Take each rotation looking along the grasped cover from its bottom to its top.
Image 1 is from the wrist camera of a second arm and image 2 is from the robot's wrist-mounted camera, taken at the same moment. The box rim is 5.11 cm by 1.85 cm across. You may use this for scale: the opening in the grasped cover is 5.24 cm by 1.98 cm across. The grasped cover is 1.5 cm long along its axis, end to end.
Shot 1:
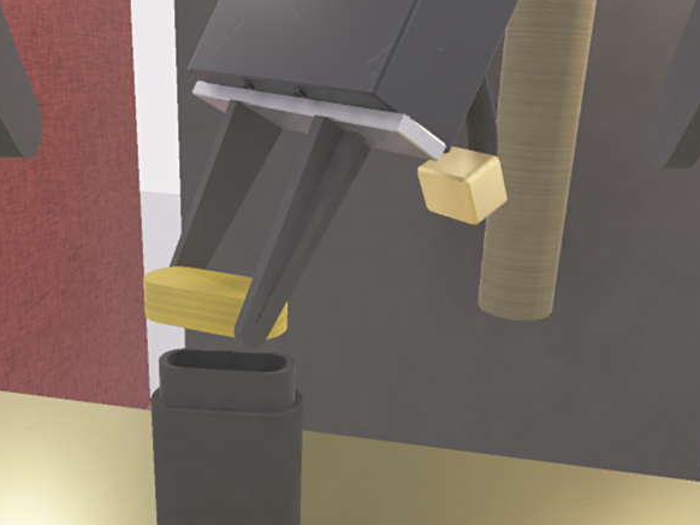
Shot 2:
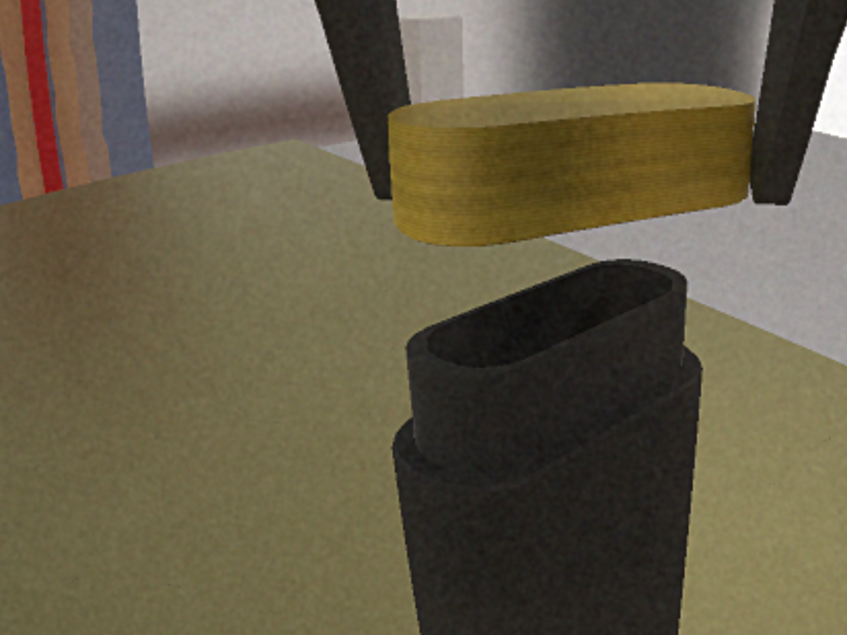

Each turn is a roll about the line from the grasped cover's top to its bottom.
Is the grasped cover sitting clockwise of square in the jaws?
Yes
